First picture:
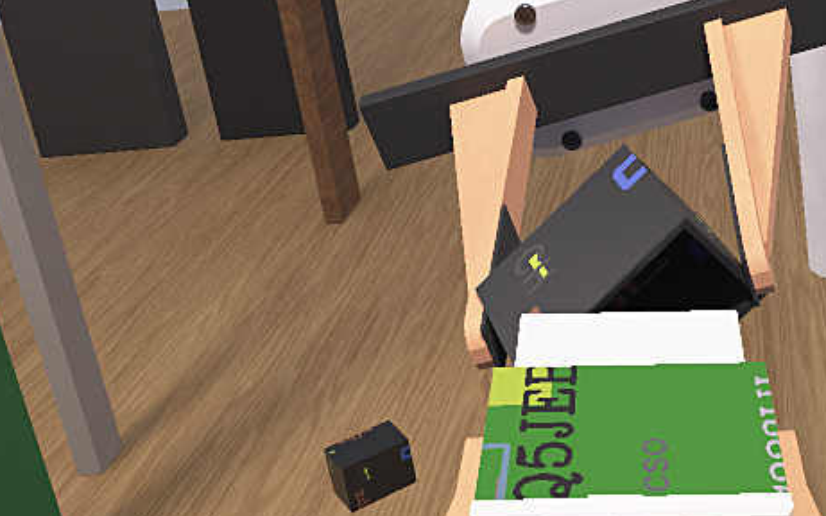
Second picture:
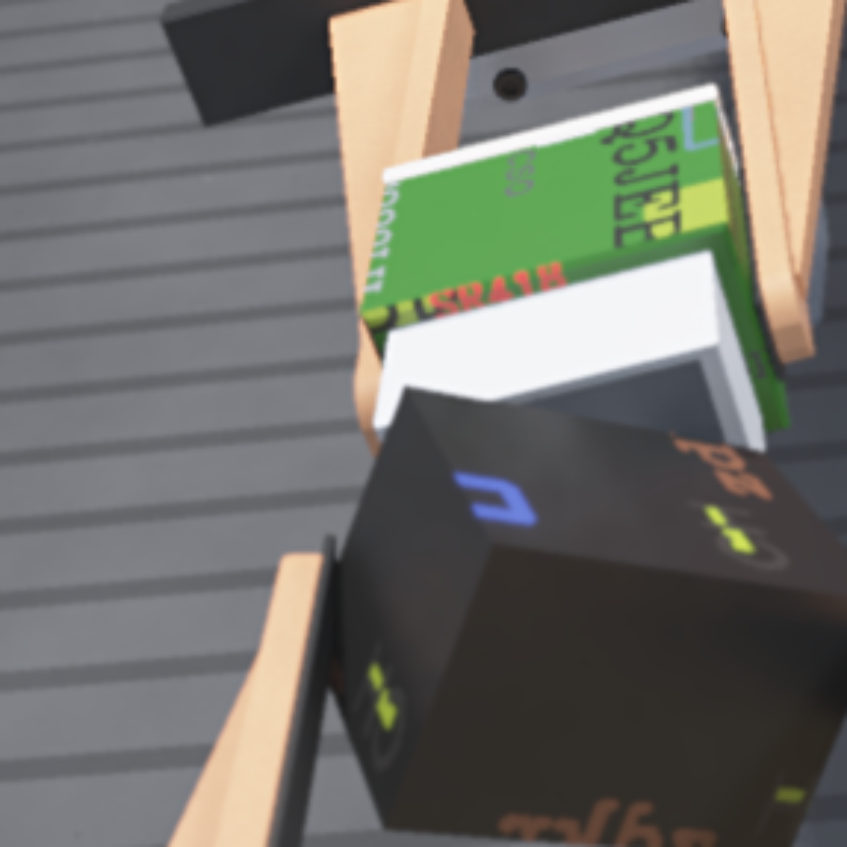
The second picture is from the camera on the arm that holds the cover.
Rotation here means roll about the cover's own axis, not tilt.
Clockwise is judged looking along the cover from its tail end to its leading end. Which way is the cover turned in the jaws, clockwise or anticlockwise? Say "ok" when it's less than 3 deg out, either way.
clockwise

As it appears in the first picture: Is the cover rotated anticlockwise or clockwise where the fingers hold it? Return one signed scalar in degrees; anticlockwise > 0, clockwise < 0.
21

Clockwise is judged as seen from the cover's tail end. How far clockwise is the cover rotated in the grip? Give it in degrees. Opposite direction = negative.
21

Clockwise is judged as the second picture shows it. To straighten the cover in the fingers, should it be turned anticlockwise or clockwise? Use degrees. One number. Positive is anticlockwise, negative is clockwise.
21
